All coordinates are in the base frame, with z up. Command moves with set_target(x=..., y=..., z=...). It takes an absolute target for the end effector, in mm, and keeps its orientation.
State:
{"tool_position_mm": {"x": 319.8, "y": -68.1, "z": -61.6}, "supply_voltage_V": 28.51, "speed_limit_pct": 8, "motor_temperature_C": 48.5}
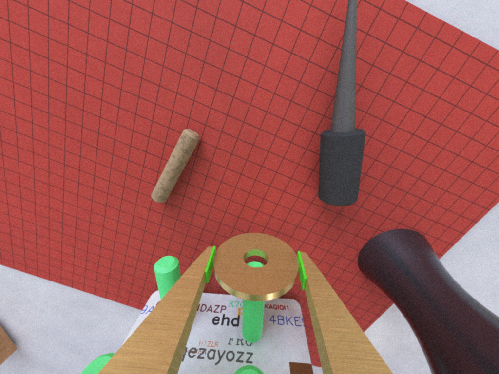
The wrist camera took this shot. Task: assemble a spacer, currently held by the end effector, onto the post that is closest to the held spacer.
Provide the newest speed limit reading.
8%
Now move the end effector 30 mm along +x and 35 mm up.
set_target(x=349.8, y=-68.1, z=-26.6)
